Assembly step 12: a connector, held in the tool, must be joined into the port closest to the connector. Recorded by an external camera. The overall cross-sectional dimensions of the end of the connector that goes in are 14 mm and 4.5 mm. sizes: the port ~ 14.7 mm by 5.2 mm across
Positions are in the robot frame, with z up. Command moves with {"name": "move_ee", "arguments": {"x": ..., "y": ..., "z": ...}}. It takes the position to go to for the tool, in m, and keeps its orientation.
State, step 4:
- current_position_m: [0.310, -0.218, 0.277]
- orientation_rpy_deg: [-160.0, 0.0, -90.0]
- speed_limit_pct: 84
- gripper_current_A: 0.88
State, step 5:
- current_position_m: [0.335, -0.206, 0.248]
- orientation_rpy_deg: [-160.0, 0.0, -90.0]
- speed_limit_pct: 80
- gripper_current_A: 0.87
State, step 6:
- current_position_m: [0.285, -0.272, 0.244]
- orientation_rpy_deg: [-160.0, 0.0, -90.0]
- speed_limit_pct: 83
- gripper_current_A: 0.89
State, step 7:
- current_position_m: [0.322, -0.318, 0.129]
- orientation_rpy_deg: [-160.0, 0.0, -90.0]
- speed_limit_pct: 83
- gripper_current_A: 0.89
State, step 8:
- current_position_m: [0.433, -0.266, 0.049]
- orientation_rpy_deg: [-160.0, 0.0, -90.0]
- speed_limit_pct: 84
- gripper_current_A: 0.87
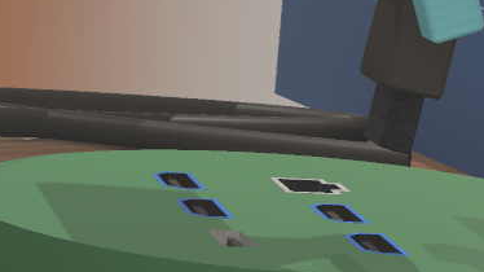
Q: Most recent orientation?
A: [-160.0, 0.0, -90.0]
